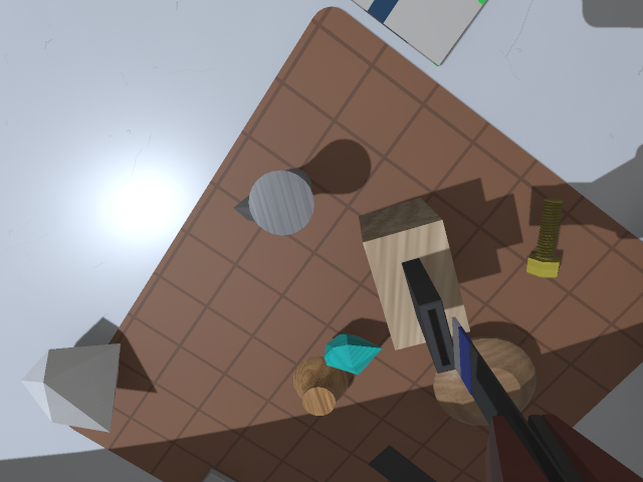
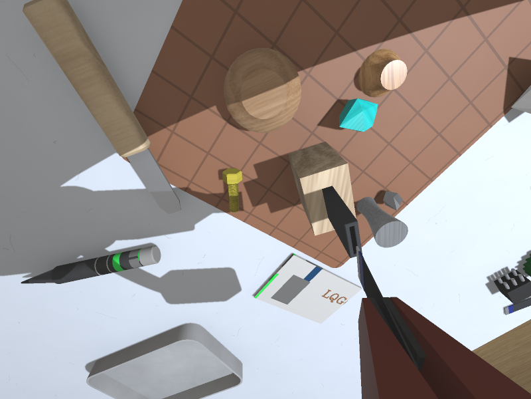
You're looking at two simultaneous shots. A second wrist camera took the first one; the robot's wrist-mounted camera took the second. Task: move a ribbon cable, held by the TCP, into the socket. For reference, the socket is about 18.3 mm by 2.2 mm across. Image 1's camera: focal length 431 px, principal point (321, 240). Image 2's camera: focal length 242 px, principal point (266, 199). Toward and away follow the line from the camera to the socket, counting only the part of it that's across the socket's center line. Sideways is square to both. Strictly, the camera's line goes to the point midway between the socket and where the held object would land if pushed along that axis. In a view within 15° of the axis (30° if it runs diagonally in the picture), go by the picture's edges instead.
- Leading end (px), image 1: (454, 343)
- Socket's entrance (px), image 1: (439, 338)
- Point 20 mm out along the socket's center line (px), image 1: (457, 378)
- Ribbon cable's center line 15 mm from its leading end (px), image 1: (481, 384)
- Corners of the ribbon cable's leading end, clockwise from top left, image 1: (451, 317), (455, 316), (457, 367), (454, 367)
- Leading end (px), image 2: (358, 261)
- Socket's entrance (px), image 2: (354, 240)
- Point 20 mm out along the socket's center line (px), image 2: (372, 270)
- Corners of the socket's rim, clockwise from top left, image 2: (349, 227), (354, 226), (358, 253), (354, 254)
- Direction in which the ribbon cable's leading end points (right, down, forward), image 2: [0.09, -0.34, 0.94]
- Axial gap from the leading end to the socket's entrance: 10.1 mm
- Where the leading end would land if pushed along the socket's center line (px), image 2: (349, 247)
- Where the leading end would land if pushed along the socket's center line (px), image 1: (446, 325)
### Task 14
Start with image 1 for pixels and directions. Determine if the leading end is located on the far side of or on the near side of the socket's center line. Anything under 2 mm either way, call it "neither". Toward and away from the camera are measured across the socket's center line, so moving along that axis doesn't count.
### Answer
Near side
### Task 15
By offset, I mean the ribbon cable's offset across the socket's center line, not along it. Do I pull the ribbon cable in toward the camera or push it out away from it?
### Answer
Push it out away from the camera, 3.1 mm.
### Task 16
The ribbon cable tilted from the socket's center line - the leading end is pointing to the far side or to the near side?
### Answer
Near side
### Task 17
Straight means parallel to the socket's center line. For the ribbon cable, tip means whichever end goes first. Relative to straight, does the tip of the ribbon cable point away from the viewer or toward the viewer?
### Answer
toward
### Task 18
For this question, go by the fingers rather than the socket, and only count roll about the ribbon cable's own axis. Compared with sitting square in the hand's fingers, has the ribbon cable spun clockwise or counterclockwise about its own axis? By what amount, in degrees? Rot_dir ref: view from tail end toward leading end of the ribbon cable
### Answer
Counterclockwise, 9°
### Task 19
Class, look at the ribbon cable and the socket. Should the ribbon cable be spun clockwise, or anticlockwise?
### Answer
anticlockwise
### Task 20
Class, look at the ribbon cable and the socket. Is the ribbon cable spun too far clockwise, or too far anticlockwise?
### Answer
clockwise
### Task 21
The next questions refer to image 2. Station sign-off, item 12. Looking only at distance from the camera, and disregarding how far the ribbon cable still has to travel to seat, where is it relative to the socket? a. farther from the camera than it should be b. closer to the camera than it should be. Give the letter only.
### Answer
a
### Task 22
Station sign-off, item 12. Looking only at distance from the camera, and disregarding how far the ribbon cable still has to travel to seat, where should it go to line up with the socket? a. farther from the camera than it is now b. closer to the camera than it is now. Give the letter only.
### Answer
b
